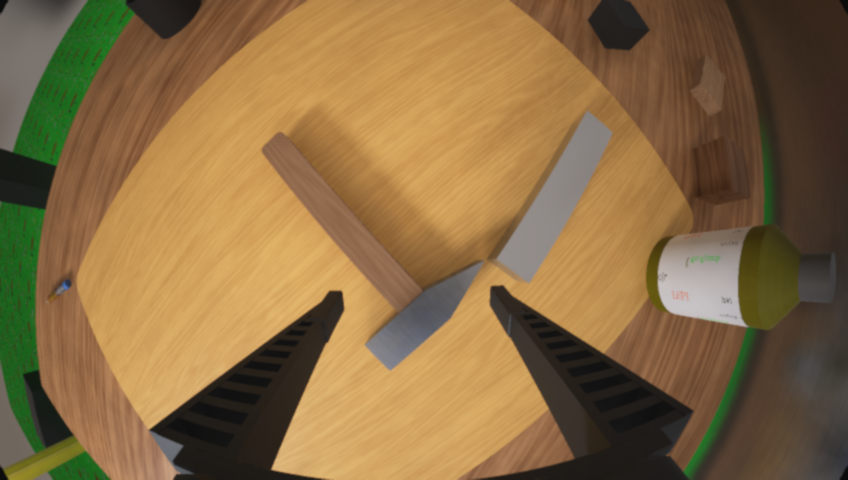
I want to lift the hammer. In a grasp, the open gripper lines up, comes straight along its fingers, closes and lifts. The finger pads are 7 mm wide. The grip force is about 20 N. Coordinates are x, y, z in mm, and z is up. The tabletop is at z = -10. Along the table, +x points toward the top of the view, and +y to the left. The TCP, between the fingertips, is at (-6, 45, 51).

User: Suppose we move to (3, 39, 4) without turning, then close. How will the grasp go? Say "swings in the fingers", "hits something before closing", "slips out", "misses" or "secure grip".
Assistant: hits something before closing

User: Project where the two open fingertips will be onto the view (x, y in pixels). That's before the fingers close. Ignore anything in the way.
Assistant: (370, 276) and (480, 272)

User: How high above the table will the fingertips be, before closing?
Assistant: 14 mm

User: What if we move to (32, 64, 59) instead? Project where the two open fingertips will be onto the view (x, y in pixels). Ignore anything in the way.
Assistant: (301, 218) and (452, 213)

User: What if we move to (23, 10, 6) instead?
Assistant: (418, 243) and (525, 240)
